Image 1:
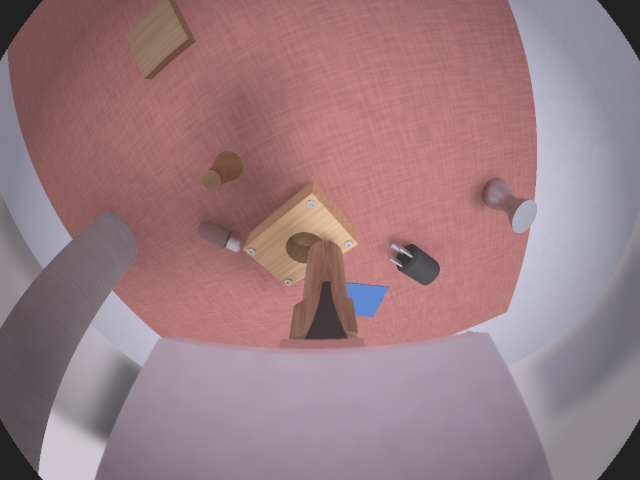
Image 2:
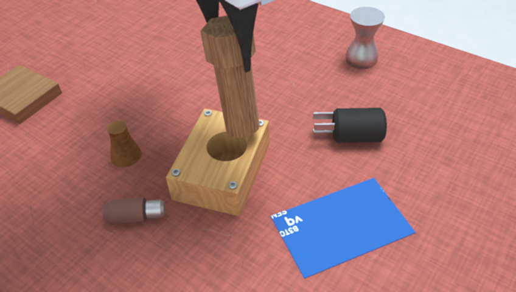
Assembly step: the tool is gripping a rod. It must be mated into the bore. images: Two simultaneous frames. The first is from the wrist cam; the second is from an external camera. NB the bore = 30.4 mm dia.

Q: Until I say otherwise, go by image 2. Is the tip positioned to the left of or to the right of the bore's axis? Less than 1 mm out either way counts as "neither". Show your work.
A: Tip at (242, 126), bore at (226, 146)
Gap along the axis ≈ 10.4 mm
Pushed straight in, it lands at (243, 136)
Its miss has a component of 17.5 px to the right
Scale that way ≈ 1.33 px/mm
Offset = 17.5 / 1.33 = 13.2 mm
Answer: Right

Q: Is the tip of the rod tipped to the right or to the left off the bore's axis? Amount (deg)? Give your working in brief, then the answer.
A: Tip at (242, 126)
50 mm back along its center line: (233, 68)
If it were straight, that would be at (238, 73)
The difference has a component of 4.8 px to the left
At about 1.48 px/mm, that's 4.8 / 1.48 = 3.2 mm
Its tail end leans asin(3.2 / 50) = 4° that way, so its tip points to the right
Answer: 4 deg right

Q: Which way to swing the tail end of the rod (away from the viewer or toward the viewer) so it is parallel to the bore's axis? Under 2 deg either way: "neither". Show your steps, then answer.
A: If it were straight, the rod would be seen about 46° from end-on
It's seen about 53° from end-on
Its tail end leans 53 - 46 = 7° away from the viewer, so its tip points toward the viewer
Answer: Toward

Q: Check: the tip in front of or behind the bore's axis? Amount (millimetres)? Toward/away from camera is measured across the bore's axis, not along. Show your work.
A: Image 2: tip at (242, 126), bore at (226, 146)
Image 1: tip at (325, 255), bore at (305, 248)
Let g be the gap along the axis, d the offset away from image 2's camera, and s the offset to the right in image 2
s ≈ 13.1 mm
In image 2 it looks 12.9 mm out along the axis: 0.69 g + 0.72 d - 0.02 s = 12.9
In image 1 it looks 3.6 mm out along the axis: 0.6 g - 0.75 d + 0.27 s = 3.6
Solving: g = 10.4 mm, d = 8.3 mm
Answer: 8.3 mm behind

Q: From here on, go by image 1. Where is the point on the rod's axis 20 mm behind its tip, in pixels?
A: (325, 271)

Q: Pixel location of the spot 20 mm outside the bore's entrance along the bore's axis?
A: (303, 265)

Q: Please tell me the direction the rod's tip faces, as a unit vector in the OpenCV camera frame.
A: [0.01, -0.44, 0.90]

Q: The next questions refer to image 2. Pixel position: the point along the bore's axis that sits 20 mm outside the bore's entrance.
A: (224, 126)

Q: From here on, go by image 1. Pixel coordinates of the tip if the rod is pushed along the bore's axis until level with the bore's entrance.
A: (325, 247)

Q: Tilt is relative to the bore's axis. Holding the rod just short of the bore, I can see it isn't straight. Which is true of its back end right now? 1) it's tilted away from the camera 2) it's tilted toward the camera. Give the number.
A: 2

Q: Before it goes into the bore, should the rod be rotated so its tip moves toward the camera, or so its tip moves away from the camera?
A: It should be rotated so its tip moves toward the camera.
